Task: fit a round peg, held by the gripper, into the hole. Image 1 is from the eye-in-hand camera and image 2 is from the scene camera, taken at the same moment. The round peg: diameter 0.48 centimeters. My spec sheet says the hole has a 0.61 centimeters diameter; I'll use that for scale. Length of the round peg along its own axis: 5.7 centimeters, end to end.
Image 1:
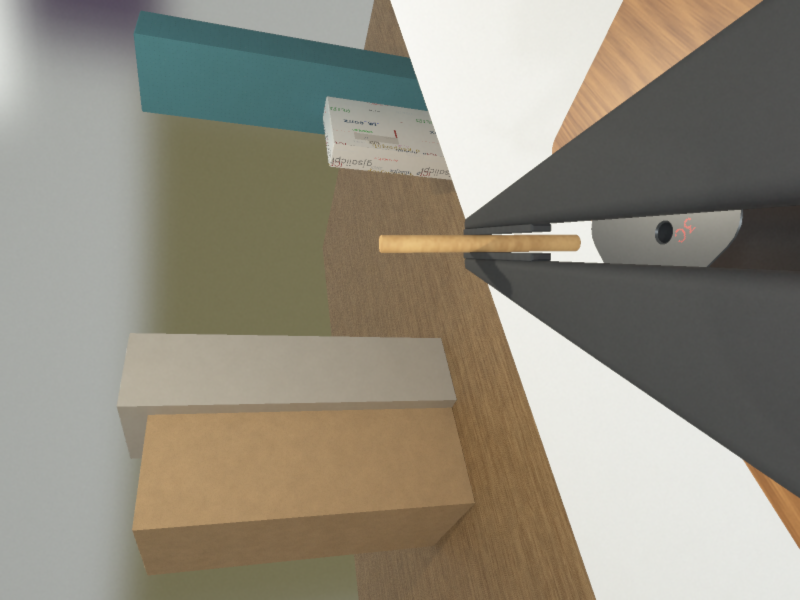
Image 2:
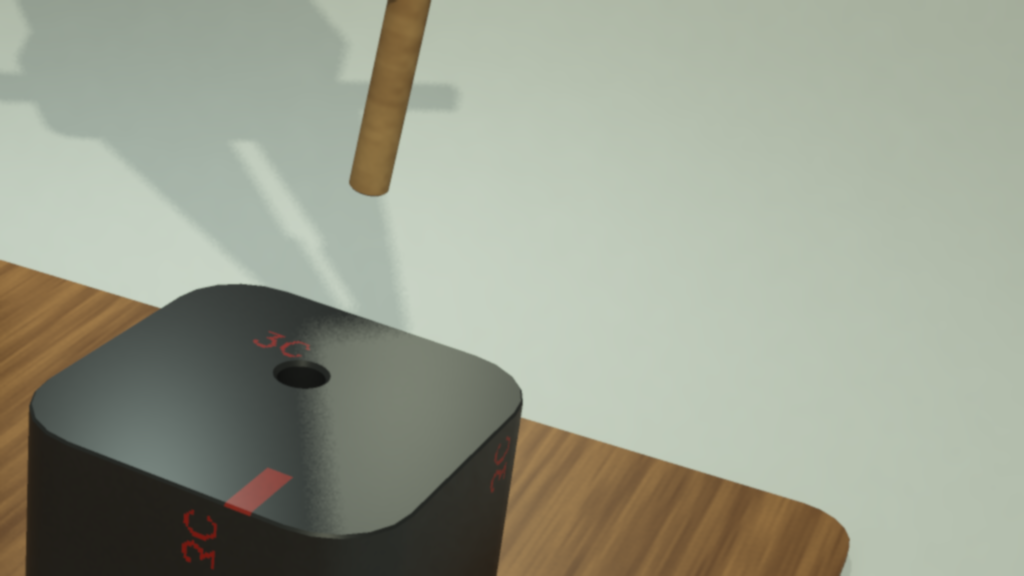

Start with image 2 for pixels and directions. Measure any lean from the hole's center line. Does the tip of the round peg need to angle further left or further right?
Further right

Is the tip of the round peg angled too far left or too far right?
Too far left

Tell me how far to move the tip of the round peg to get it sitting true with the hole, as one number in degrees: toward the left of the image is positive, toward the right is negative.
-6°

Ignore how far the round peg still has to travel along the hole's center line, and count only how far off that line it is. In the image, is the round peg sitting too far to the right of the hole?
Yes

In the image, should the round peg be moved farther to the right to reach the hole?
No

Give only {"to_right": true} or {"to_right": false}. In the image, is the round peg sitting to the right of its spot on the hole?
{"to_right": true}

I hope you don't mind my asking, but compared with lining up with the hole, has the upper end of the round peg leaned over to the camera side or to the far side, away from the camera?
Camera side

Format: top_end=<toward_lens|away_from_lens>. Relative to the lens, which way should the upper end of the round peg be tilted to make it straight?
top_end=away_from_lens

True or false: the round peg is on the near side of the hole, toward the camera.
True

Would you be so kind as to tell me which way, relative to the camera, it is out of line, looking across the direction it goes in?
Toward the camera
